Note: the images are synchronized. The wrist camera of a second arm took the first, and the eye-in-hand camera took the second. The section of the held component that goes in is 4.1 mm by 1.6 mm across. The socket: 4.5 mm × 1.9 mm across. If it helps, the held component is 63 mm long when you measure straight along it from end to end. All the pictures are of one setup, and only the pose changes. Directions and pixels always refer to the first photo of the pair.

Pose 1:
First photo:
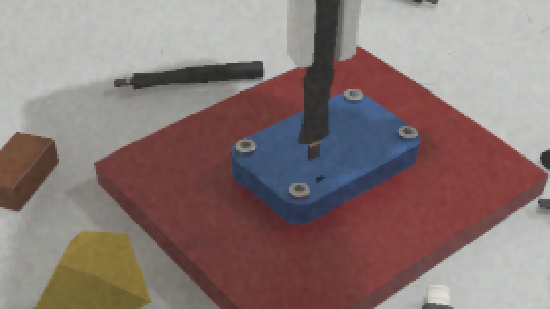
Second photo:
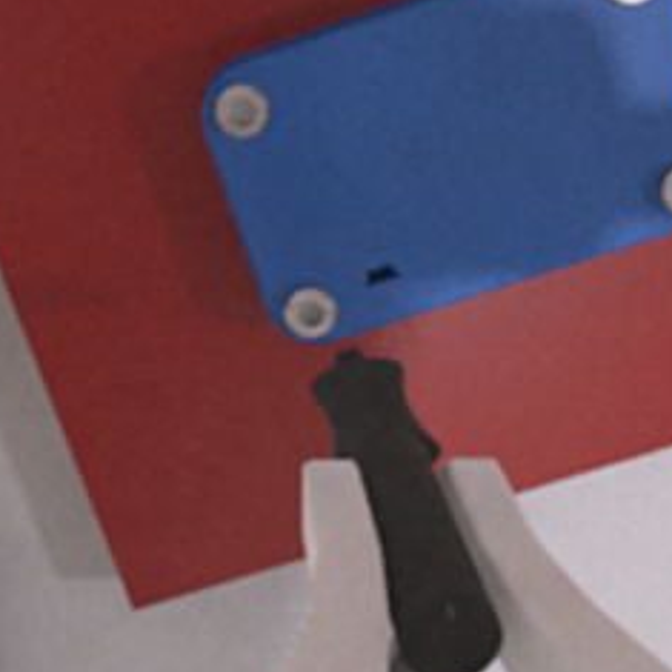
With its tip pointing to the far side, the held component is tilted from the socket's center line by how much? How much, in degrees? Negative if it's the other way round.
0
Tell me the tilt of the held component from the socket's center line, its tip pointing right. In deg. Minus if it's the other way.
0
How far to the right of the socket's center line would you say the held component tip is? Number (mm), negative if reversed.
-3
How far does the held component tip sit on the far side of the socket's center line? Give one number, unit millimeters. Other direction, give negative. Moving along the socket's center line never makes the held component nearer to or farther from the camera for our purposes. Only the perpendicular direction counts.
-8
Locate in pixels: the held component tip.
(312, 157)

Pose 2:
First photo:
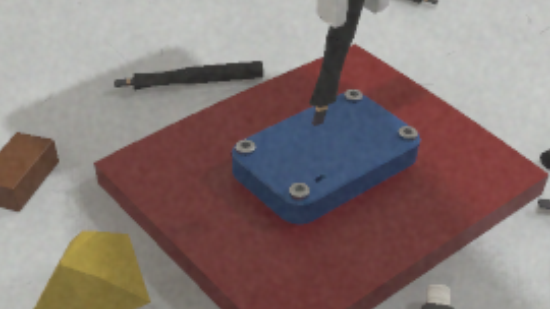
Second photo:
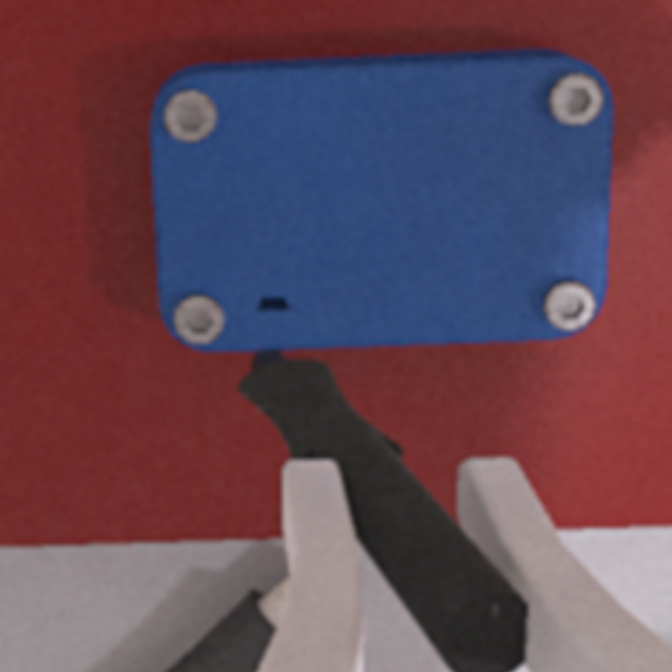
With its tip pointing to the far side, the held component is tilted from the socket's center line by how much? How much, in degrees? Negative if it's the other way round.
-8
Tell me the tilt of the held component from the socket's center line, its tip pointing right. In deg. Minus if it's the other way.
-9
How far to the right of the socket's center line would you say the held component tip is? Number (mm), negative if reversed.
-2
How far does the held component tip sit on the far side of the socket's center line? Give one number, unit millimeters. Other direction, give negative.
-1
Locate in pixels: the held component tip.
(316, 123)

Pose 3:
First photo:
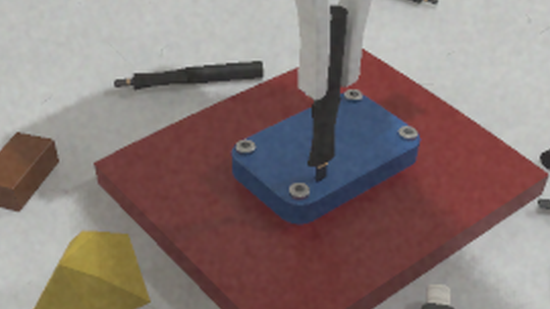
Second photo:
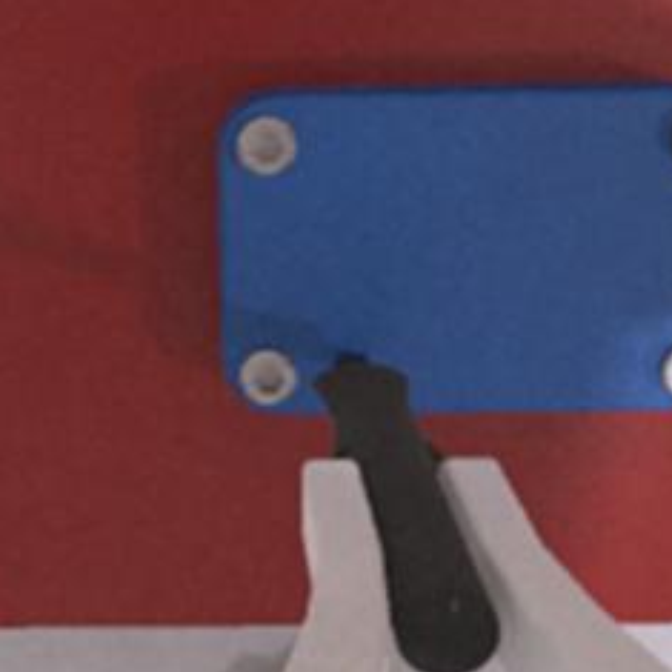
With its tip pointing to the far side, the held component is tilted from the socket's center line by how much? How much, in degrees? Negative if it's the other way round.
0
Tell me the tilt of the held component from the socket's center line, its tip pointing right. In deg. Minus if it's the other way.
0
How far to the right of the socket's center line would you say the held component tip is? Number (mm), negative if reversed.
0
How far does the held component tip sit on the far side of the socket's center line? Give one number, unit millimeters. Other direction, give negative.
0
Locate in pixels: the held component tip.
(320, 177)
